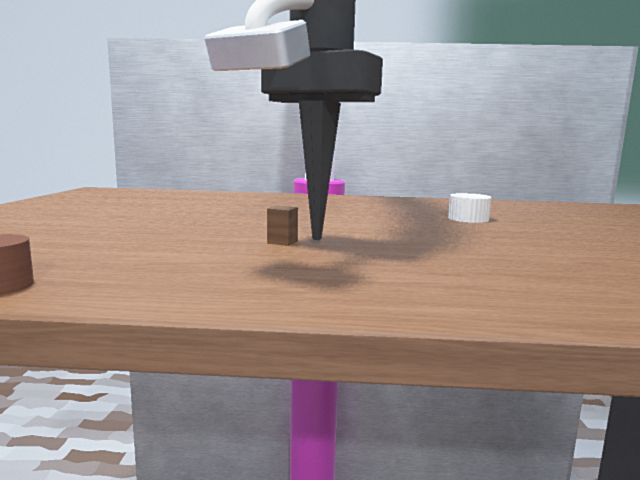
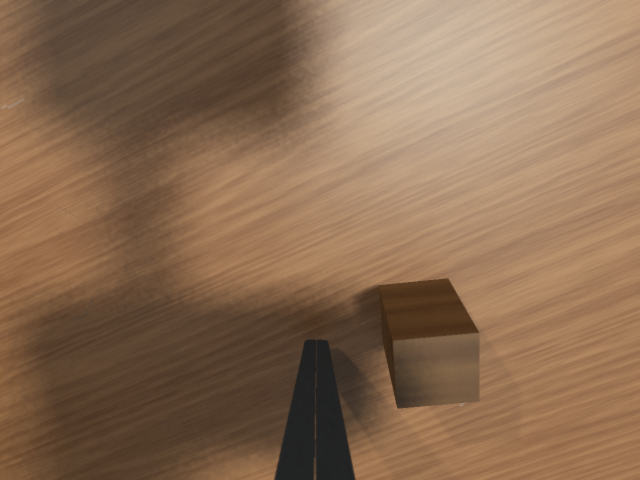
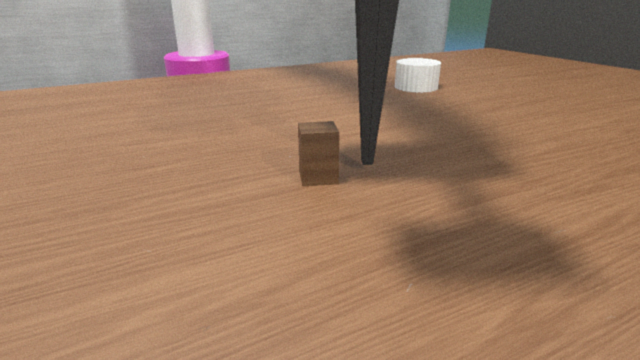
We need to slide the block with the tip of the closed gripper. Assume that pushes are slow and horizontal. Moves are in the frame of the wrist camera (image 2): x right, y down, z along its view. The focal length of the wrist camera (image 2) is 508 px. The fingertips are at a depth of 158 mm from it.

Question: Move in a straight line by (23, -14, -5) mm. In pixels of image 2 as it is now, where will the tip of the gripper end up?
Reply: (393, 303)

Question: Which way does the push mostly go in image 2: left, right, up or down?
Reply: right

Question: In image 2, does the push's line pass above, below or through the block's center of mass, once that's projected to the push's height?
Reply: Above it

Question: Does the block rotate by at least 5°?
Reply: Yes.

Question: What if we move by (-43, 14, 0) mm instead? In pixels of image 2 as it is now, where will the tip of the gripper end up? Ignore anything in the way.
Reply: (177, 391)

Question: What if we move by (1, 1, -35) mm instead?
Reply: (317, 378)
